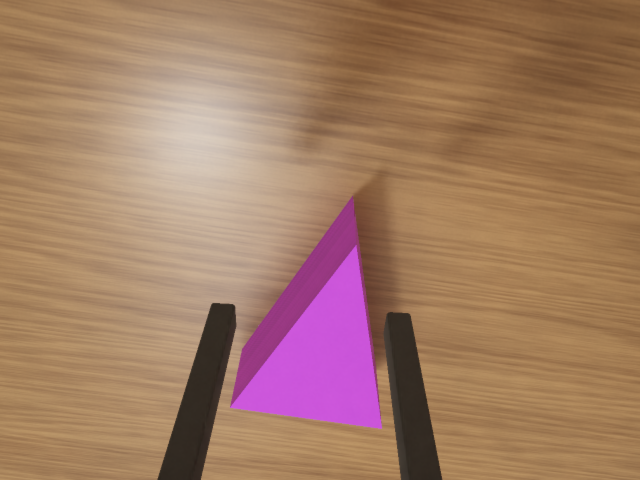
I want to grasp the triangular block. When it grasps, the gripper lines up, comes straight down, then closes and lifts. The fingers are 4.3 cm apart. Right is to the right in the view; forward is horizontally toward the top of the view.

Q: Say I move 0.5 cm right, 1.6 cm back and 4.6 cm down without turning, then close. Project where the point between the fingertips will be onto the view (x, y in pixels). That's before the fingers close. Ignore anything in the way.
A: (328, 267)

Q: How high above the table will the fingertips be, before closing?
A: 2.0 cm

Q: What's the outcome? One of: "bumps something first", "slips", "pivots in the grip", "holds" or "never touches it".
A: holds

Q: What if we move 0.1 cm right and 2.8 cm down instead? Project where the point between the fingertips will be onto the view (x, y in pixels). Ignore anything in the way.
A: (315, 261)

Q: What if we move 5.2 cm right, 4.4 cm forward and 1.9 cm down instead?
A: (506, 153)

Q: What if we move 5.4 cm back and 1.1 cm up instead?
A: (311, 463)

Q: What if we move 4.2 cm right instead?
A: (458, 322)
